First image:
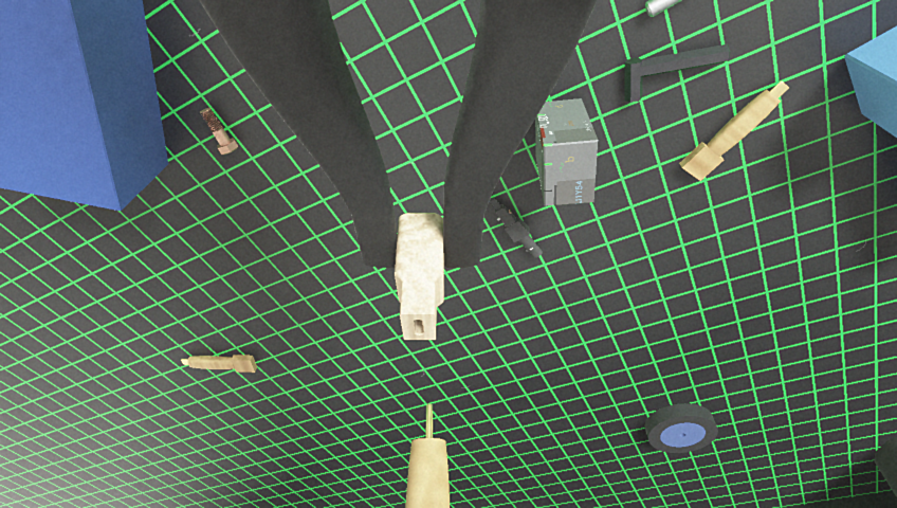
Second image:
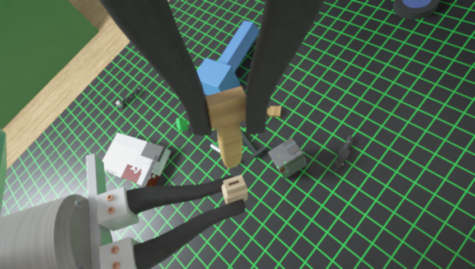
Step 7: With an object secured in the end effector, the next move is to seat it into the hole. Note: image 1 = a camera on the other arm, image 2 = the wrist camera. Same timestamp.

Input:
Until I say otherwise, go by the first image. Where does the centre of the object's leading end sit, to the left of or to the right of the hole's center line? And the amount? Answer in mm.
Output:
2.5 mm right

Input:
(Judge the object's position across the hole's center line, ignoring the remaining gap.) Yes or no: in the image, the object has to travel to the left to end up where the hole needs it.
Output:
Yes

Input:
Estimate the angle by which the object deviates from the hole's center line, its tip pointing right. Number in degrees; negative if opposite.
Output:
0

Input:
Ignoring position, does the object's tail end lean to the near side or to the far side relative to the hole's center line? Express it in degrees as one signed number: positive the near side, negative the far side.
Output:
0

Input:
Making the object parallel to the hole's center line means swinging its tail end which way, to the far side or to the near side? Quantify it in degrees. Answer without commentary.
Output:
0°

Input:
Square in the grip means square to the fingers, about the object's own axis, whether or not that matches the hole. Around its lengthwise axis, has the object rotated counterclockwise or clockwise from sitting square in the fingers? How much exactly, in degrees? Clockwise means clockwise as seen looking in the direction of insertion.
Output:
19° counterclockwise

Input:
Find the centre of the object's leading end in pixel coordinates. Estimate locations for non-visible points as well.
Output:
(429, 408)

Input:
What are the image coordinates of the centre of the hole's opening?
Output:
(418, 327)

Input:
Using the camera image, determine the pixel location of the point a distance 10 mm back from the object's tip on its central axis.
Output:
(428, 468)

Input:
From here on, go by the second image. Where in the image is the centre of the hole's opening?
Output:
(234, 182)

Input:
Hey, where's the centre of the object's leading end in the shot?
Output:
(232, 166)

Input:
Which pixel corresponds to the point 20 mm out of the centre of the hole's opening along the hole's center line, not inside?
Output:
(232, 167)

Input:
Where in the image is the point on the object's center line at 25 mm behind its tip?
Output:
(230, 141)

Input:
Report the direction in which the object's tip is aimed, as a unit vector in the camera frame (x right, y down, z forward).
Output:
[0.03, 0.55, 0.83]

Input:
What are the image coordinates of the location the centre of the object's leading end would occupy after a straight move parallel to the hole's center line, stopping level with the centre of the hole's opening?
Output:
(233, 178)

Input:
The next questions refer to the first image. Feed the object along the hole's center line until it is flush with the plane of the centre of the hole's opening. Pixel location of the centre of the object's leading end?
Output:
(431, 329)
